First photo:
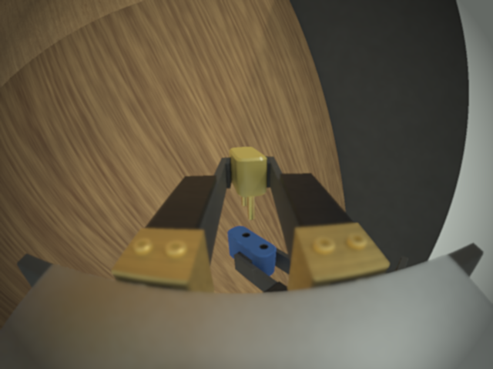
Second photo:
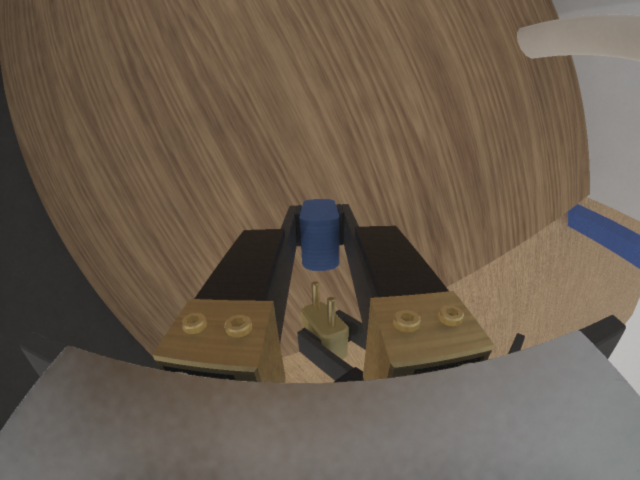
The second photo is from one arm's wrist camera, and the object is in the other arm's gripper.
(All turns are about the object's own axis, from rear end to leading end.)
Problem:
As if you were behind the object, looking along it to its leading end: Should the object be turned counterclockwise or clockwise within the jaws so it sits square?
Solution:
Clockwise
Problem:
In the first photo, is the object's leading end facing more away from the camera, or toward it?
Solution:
Away
